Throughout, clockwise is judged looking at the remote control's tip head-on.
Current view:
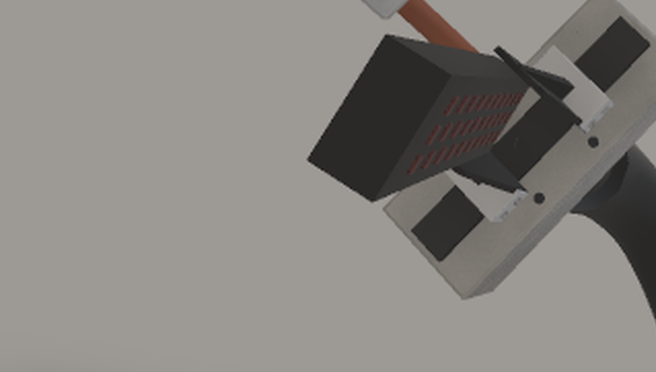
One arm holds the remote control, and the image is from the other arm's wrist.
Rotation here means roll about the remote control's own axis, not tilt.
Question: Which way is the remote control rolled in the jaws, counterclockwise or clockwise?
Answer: Counterclockwise
